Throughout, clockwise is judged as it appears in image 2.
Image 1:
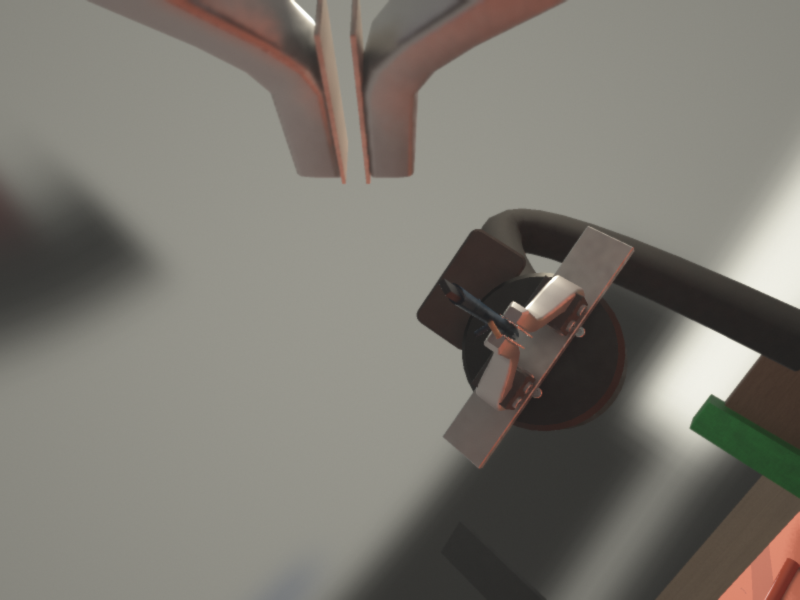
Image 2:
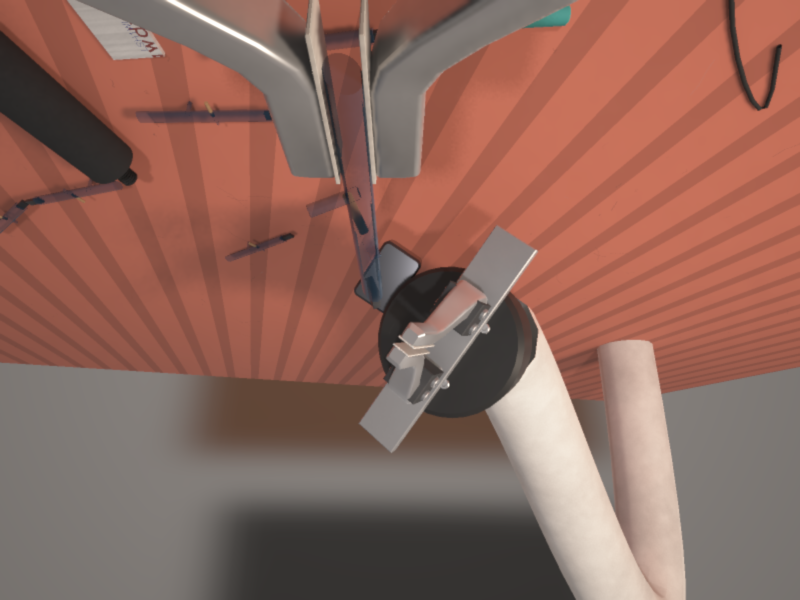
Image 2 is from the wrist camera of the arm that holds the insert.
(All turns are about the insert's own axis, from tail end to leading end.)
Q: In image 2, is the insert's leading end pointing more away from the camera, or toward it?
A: Away
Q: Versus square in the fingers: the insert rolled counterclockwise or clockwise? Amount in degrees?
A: 24° counterclockwise
